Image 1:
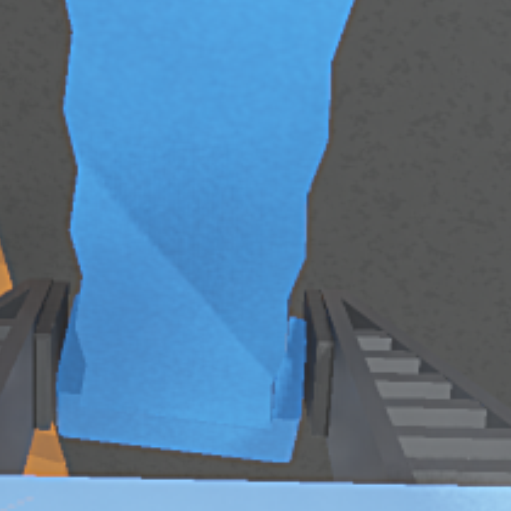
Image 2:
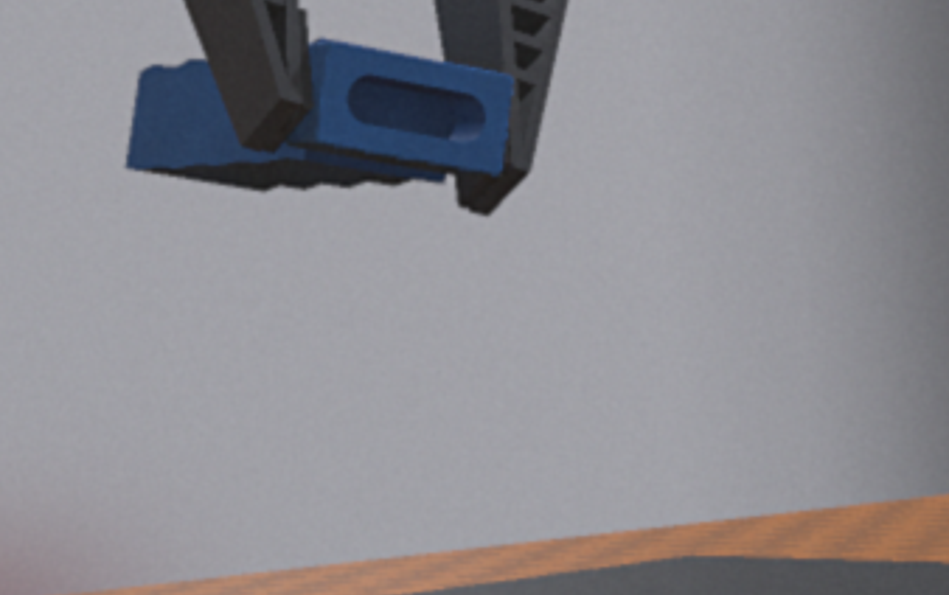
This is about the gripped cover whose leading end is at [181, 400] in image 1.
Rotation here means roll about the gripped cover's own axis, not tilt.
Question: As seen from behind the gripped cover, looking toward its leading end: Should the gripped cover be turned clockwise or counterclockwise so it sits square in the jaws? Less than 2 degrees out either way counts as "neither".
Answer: Counterclockwise
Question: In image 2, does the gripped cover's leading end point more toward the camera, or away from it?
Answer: Toward
